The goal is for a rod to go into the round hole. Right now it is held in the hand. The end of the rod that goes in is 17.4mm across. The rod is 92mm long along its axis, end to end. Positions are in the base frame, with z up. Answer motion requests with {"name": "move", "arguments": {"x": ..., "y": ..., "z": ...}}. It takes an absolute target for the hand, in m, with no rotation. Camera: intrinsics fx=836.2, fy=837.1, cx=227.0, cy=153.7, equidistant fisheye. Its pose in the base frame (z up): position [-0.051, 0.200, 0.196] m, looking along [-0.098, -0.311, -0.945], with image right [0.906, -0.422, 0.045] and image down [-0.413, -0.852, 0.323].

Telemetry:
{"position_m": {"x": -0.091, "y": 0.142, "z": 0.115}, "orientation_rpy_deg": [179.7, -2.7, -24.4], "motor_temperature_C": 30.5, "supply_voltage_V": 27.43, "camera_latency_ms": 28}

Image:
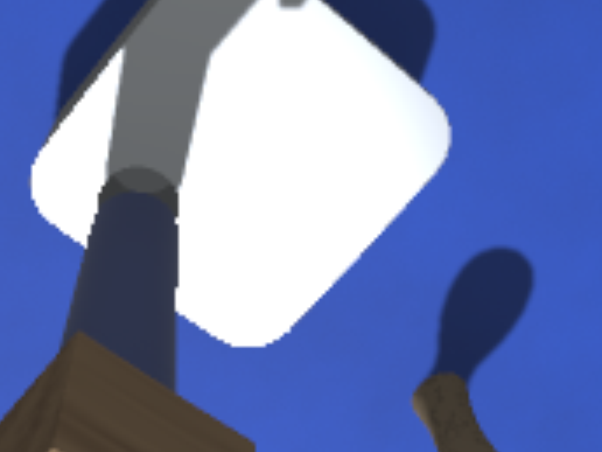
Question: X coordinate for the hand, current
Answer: -0.091 m
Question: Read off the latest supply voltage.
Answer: 27.43 V
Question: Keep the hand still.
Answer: {"name": "move", "arguments": {"x": -0.091, "y": 0.142, "z": 0.115}}
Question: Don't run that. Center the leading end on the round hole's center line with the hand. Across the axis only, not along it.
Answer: {"name": "move", "arguments": {"x": -0.091, "y": 0.142, "z": 0.115}}
